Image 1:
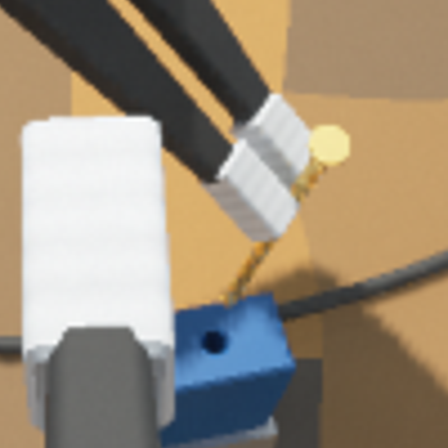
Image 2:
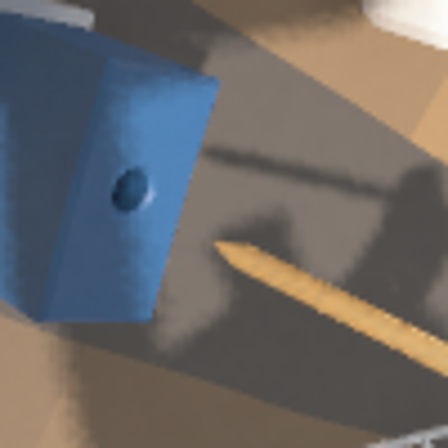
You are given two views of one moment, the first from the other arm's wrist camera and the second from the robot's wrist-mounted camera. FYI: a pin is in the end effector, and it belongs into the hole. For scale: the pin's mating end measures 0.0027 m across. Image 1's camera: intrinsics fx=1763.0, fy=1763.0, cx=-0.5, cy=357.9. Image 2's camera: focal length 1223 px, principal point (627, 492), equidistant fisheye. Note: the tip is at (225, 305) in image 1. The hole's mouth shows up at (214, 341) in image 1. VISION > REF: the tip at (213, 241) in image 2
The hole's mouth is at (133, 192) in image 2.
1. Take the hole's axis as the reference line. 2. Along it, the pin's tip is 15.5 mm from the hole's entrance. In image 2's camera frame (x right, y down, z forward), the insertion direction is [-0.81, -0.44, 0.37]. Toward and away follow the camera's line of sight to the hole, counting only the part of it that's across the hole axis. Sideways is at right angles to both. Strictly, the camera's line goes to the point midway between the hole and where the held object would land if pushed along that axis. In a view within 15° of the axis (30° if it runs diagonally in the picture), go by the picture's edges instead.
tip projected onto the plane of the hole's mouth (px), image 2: (128, 197)
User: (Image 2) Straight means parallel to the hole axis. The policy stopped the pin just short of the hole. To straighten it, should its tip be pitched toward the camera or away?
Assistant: Its tip should be pitched away from the camera.
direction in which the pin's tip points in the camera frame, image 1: [-0.06, 0.26, 0.96]
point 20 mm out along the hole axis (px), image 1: (233, 297)
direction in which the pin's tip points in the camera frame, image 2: [-0.86, -0.45, 0.24]
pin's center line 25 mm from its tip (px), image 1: (252, 264)
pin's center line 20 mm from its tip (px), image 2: (360, 315)
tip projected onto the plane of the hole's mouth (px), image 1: (211, 339)
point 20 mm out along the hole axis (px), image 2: (245, 250)
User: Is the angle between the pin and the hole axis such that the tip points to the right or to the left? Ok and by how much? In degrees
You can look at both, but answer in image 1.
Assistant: 4 degrees left
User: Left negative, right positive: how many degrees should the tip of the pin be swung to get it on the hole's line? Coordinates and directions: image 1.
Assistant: 4°
